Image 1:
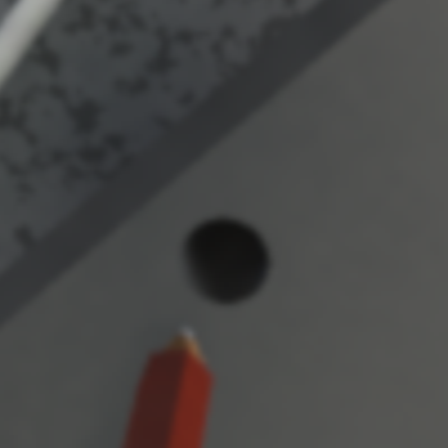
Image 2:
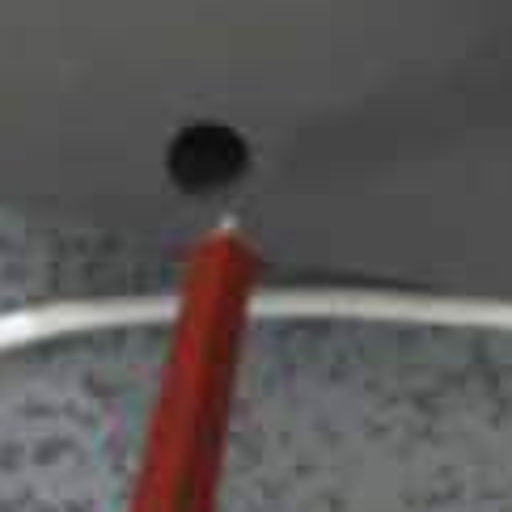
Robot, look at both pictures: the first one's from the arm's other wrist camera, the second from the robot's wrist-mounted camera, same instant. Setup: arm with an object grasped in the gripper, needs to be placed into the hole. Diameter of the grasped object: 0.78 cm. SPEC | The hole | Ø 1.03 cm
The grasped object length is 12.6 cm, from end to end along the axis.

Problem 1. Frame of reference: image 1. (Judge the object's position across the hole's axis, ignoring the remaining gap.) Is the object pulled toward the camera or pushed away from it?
pushed
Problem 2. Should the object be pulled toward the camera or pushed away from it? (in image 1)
pulled
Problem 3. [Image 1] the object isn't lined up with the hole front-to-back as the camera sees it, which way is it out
back, away from the camera
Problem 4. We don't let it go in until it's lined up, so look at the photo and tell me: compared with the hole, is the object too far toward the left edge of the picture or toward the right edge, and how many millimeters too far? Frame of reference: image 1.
Toward the left edge, 1.9 mm
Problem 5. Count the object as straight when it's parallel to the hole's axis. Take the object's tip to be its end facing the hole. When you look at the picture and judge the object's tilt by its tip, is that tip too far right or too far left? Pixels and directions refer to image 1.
The tip is too far left.
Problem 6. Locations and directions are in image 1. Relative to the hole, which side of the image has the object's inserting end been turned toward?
Left
